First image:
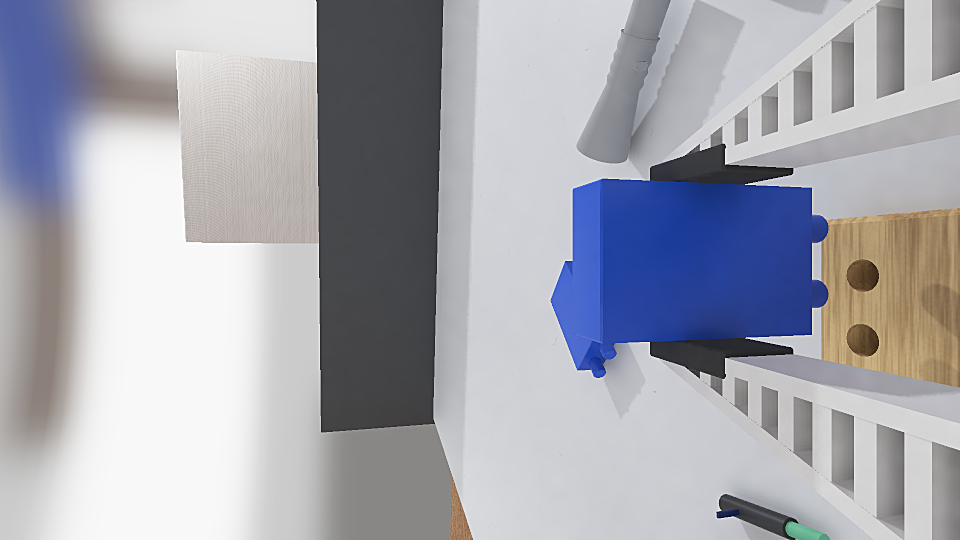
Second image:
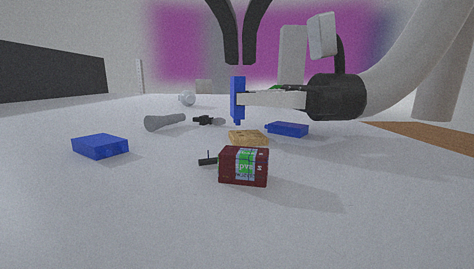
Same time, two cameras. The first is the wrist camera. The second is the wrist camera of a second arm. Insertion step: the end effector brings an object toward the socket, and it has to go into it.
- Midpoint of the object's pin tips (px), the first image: [817, 261]
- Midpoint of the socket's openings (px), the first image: [862, 307]
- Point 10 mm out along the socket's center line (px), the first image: [830, 308]
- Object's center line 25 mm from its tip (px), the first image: [734, 261]
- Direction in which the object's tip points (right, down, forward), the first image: [0.97, 0.00, 0.23]
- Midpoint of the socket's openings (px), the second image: [240, 133]
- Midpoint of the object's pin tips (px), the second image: [236, 123]
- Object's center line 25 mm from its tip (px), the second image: [237, 106]
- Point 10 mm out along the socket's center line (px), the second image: [240, 126]
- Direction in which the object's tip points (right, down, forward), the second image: [-0.01, 0.97, 0.25]
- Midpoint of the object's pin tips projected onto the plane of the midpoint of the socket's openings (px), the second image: [236, 131]
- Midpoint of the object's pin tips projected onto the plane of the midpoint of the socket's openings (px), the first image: [852, 261]
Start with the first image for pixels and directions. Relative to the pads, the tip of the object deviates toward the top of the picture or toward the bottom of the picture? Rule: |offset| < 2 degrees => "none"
none
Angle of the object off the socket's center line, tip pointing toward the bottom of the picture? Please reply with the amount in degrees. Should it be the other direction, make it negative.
0
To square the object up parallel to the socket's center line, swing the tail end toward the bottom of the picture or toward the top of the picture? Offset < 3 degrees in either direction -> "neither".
neither
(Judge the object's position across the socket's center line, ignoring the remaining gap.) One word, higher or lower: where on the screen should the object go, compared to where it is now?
lower
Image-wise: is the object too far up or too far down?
Too far up
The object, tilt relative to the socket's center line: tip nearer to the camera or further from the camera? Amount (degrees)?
0 degrees
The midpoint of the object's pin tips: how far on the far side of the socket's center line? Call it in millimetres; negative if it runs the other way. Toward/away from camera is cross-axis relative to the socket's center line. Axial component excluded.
1.9
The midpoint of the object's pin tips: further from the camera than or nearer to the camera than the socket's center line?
Further
